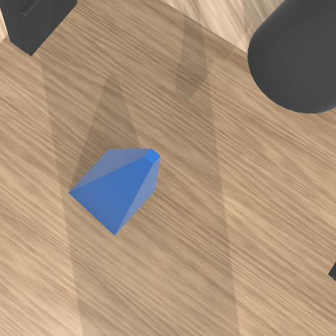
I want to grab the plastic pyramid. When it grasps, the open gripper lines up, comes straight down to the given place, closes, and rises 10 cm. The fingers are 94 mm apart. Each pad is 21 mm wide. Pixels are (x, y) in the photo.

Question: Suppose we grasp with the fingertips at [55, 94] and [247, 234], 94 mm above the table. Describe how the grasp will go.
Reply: It's held firmly, and lifts cleanly.
